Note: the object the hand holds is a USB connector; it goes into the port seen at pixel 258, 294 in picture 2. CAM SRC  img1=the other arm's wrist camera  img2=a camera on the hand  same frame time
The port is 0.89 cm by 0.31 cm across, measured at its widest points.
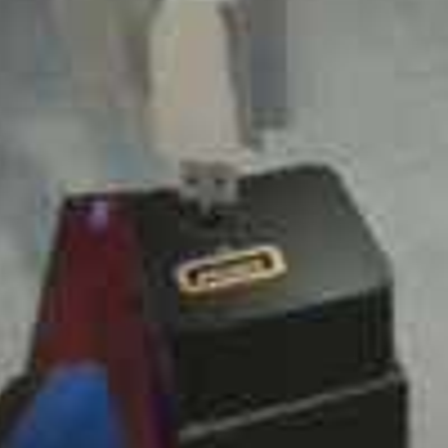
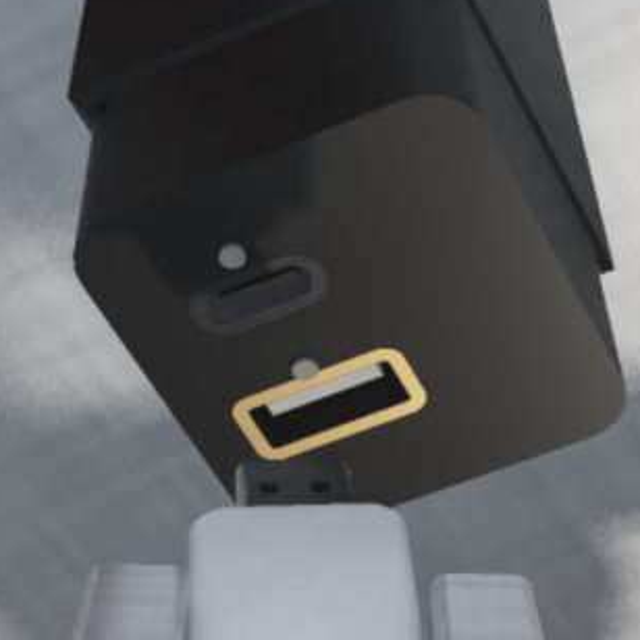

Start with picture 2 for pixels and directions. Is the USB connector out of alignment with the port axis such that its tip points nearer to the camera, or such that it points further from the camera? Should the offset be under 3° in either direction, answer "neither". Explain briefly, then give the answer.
If it were straight, the USB connector would be seen about 47° from end-on
It's seen about 40° from end-on
Its tail end leans 47 - 40 = 7° nearer to the camera, so its tip points further from the camera
=> further
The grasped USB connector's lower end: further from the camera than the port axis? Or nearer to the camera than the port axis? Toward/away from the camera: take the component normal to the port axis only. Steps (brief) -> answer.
Picture 2: tip at x=292, y=470, port at x=258, y=294
Picture 1: tip at x=209, y=198, port at x=211, y=223
Let g be the gap along the axis, d the offset away from picture 2's camera, and s the offset to the right in picture 2
s ≈ 2.6 mm
In picture 2 it looks 12.4 mm out along the axis: 0.66 g + 0.75 d - 0.01 s = 12.4
In picture 1 it looks 3.5 mm out along the axis: 0.83 g - 0.53 d - 0.17 s = 3.5
Solving: g = 9.8 mm, d = 7.9 mm
=> further
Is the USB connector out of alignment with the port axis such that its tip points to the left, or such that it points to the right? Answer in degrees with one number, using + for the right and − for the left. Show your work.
Tip at x=292, y=470
10 mm back along its center line: x=299, y=570
If it were straight, that would be at x=293, y=584
The difference has a component of 6.3 px to the right
At about 14.74 px/mm, that's 6.3 / 14.74 = 0.4 mm
Its tail end leans asin(0.4 / 10) = 2° that way, so its tip points to the left
=> -2
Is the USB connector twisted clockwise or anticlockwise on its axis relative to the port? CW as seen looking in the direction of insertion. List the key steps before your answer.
Across its tip, its midline runs from x=236, y=472 to x=348, y=469
Matched to the port, that would run from x=242, y=492 to x=342, y=448
So it's rolled about 27° clockwise
=> clockwise
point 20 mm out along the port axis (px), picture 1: x=197, y=108
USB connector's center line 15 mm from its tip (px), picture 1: x=206, y=101
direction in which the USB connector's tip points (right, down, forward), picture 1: [-0.08, 0.90, 0.43]
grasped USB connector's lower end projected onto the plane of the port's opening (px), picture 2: x=291, y=373
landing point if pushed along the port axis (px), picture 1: x=216, y=254
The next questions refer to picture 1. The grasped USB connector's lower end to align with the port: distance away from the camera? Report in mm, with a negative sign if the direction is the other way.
+8.3
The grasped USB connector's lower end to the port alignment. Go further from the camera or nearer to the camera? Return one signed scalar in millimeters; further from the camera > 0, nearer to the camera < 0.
+8.3
